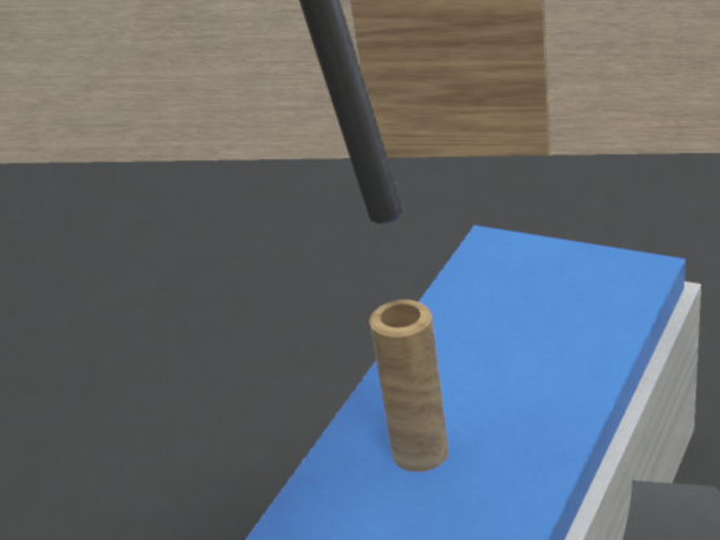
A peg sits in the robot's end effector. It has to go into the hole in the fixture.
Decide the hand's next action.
Swing the peg's rear end 8.4° right and 4.5° to the near side, pivoting on its tip. Then push it straight in.
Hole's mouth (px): [400, 315]
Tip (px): [387, 216]
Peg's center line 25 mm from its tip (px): [321, 8]
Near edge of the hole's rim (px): [402, 327]
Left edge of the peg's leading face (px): [370, 220]
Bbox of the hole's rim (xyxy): [380, 304, 420, 327]
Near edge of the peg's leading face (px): [388, 224]
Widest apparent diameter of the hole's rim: 41 px
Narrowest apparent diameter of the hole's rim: 23 px
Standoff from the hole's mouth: 0.014 m
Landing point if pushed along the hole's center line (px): [401, 313]
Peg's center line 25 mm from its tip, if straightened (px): [356, 8]
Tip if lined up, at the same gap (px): [386, 218]
